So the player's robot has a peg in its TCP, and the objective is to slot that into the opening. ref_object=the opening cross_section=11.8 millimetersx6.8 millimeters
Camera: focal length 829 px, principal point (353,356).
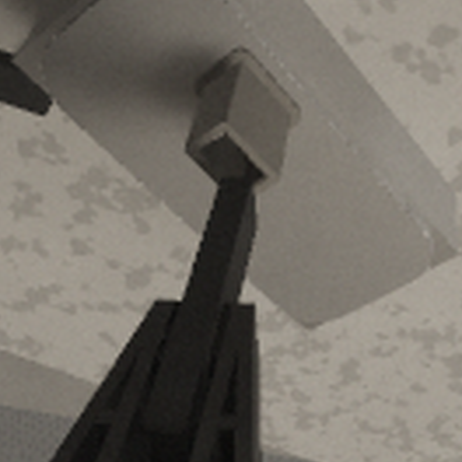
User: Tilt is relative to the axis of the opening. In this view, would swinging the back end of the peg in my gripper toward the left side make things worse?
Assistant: Yes
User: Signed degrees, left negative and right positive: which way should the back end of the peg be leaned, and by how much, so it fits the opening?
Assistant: +2°
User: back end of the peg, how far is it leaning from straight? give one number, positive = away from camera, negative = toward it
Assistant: -5°
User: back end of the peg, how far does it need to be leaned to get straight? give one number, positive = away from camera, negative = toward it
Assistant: +5°
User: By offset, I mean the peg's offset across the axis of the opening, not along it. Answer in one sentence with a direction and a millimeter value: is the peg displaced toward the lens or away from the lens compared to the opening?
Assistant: It is displaced 3 mm away from the lens.
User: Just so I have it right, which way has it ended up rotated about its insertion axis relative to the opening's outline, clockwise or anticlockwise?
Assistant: Clockwise
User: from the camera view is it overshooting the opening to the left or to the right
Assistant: to the right
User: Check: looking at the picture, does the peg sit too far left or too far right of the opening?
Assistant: Too far right
